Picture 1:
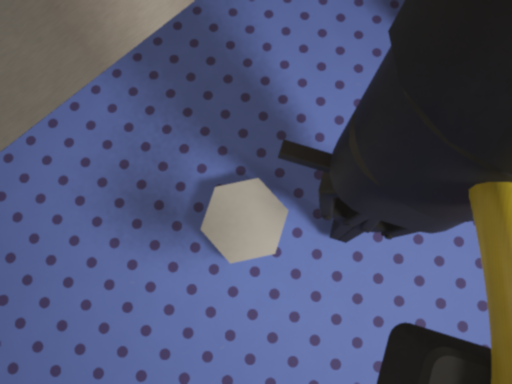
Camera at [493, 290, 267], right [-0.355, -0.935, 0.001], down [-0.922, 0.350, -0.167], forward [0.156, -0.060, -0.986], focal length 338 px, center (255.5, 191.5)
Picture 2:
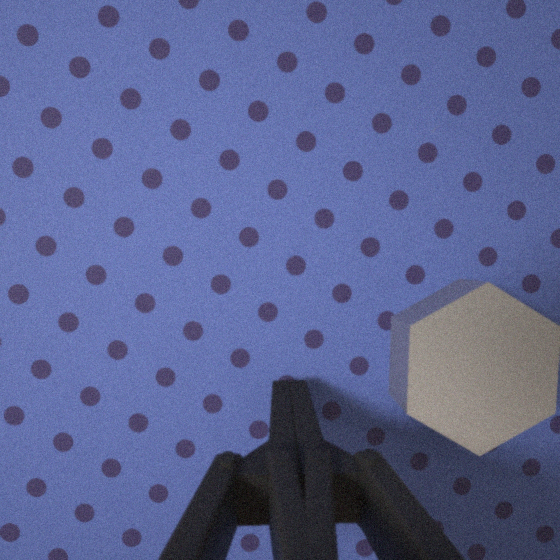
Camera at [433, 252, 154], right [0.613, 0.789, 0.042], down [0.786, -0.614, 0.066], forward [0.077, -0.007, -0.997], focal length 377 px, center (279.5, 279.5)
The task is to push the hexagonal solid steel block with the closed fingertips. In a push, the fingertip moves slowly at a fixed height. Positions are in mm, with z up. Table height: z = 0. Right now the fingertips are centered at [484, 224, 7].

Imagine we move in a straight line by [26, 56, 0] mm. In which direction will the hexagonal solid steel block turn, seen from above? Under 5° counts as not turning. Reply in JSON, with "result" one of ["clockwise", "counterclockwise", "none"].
{"result": "none"}

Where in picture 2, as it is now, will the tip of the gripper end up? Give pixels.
[435, 364]

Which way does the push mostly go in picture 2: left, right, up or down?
right

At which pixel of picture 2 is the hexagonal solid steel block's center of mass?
[468, 362]
